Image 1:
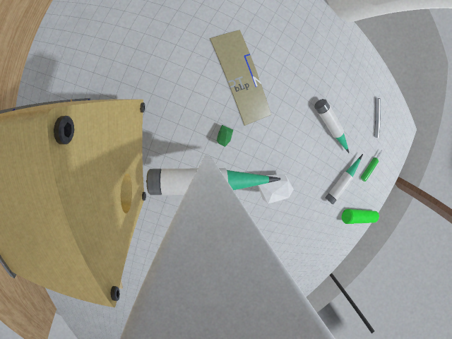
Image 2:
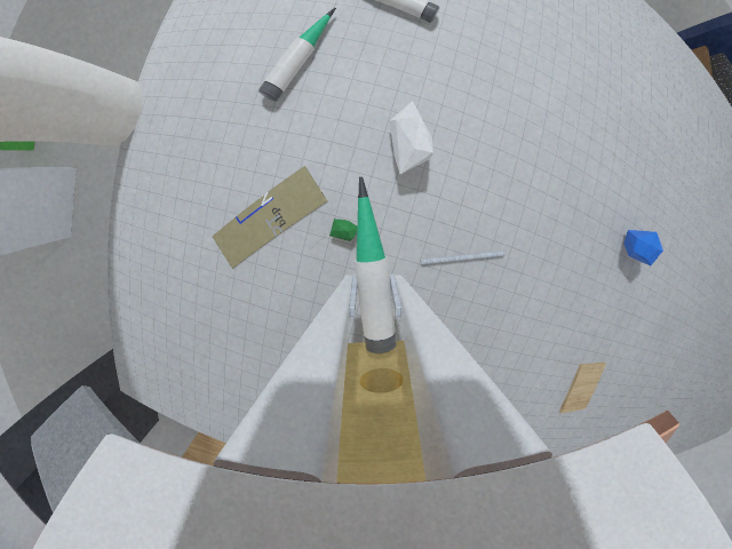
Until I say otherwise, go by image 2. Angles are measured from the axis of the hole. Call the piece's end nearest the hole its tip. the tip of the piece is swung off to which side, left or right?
right
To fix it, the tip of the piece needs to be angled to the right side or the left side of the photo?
It needs to be angled to the left side.
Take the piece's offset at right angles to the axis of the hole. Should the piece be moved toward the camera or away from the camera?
toward the camera
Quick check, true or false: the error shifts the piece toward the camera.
False
